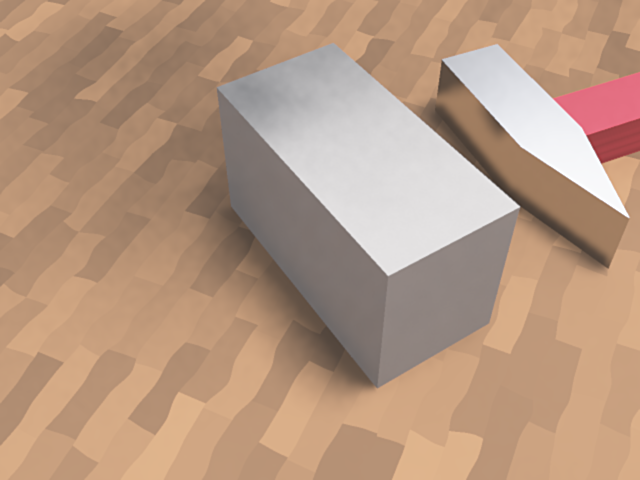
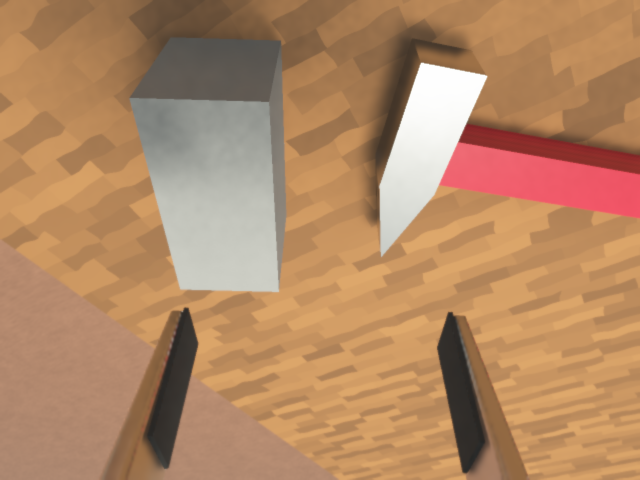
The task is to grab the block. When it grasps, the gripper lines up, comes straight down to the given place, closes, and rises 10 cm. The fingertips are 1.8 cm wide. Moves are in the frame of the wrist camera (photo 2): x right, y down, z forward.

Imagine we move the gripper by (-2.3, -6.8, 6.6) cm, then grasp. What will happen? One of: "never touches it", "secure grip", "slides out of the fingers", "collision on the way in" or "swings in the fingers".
collision on the way in
